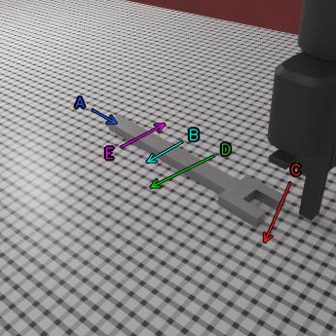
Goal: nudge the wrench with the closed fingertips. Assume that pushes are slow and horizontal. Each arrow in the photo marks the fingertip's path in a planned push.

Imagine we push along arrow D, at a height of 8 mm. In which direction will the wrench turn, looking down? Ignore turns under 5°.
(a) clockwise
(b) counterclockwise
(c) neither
a
